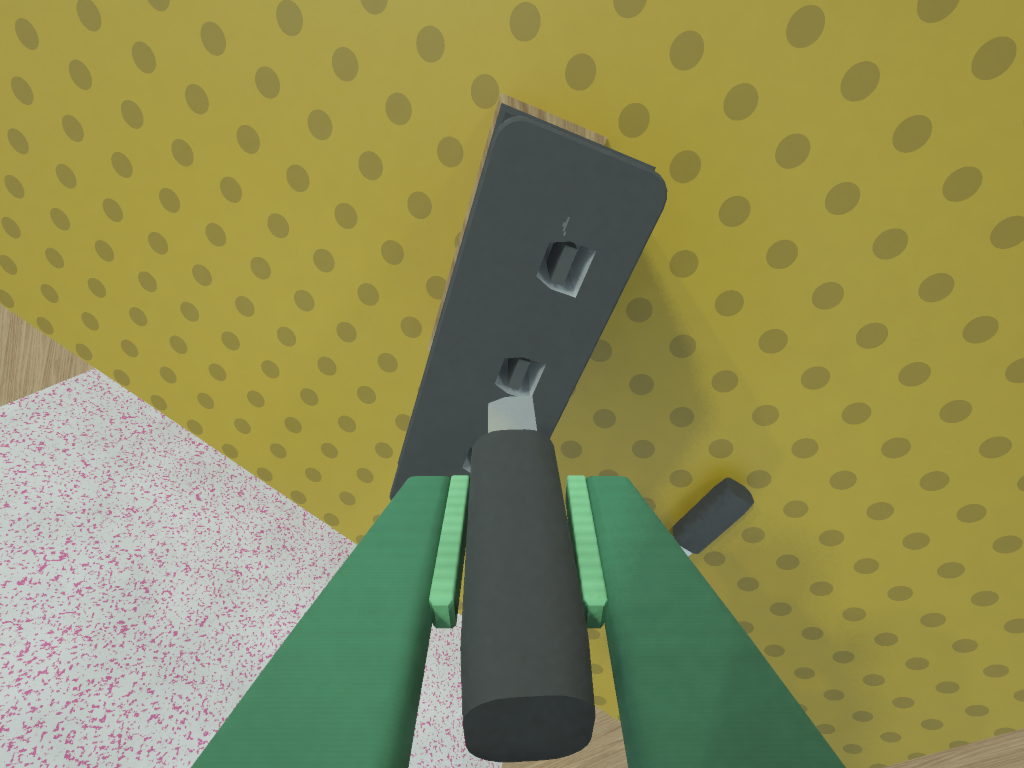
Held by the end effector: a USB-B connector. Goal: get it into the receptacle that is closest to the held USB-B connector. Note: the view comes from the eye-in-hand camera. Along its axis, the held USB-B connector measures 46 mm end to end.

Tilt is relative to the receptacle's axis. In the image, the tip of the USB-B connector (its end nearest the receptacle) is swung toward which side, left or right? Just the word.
left
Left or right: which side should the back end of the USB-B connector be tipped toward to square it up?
Left
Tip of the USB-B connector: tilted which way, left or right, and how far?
2° to the left
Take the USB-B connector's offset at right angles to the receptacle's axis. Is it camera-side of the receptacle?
No.
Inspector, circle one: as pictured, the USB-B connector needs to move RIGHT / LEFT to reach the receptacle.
Right
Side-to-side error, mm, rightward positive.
-1.6 mm
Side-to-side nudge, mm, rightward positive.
1.6 mm
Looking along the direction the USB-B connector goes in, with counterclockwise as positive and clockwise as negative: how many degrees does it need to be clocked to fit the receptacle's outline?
-20°
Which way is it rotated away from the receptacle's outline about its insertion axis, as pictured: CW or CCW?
CCW
